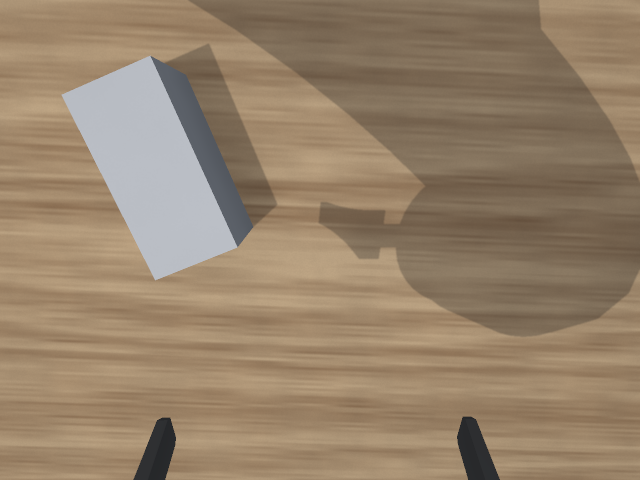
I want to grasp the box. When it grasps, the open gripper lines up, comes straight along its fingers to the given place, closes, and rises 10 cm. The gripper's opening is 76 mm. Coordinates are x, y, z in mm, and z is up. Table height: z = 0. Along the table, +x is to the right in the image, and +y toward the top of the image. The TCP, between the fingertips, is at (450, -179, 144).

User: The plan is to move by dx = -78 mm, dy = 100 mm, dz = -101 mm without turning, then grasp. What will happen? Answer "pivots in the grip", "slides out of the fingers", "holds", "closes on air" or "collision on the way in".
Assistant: holds

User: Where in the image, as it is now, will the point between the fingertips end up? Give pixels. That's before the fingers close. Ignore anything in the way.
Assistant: (141, 83)

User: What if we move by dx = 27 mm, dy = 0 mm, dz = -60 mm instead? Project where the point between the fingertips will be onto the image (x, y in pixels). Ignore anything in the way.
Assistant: (383, 331)
